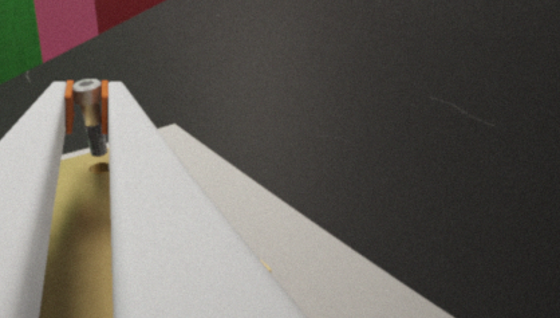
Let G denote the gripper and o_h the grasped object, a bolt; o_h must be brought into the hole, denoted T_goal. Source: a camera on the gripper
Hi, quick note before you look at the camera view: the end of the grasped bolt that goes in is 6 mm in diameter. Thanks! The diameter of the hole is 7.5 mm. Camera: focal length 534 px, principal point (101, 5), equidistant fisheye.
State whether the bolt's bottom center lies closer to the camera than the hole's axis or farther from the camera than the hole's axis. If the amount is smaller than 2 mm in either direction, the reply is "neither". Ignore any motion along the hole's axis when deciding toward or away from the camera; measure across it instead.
Farther
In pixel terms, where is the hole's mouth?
(100, 168)
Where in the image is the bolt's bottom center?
(99, 153)
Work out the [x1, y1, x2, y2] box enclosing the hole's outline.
[88, 162, 111, 173]
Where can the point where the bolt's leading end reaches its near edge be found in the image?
(99, 157)
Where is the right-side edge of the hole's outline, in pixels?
(111, 166)
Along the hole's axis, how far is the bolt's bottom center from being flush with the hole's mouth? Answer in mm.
3.1 mm
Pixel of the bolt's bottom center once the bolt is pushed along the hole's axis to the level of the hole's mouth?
(100, 161)
